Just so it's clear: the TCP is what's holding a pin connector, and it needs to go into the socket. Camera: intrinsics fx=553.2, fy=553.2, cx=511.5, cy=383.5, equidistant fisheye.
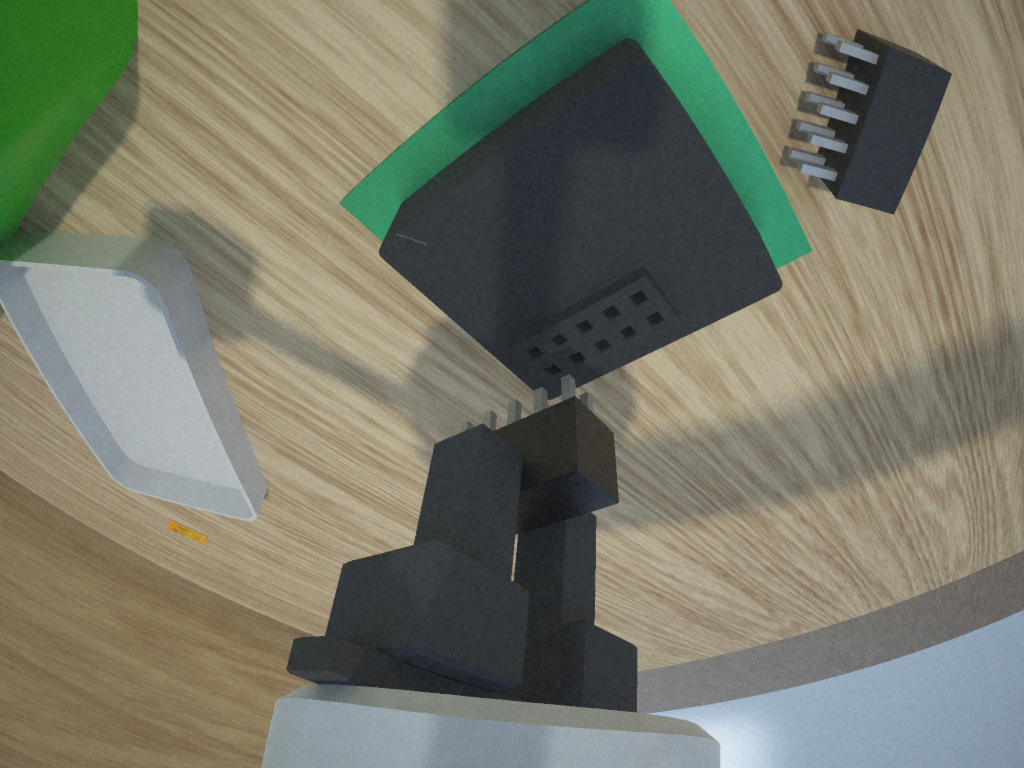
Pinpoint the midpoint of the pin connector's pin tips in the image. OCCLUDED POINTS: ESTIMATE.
[524, 410]
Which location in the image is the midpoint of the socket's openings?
[593, 337]
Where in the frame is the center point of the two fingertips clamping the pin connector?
[521, 483]
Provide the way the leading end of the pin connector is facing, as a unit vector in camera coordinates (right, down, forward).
[0.04, -0.76, 0.65]
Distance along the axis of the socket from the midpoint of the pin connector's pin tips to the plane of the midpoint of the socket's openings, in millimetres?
14.5 mm
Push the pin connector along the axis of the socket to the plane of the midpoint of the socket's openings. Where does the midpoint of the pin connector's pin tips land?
[528, 370]
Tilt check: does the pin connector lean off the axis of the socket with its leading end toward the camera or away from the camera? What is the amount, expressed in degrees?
toward, 2°
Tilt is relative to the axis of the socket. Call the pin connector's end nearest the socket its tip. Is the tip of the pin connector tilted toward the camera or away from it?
toward
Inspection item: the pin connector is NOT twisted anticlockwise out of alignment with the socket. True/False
True
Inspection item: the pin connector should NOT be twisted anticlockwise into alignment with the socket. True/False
False
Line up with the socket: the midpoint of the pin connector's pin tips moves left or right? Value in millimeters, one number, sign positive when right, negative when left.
+17.1
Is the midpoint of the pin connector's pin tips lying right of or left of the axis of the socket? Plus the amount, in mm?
left, 17.1 mm
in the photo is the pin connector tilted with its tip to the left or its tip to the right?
left
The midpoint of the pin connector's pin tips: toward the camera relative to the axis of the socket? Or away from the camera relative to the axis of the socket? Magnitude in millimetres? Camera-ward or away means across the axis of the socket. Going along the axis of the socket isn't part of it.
away, 12.9 mm
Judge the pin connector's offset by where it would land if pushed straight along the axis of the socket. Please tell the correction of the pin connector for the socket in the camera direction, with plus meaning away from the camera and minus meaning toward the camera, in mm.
-12.9 mm
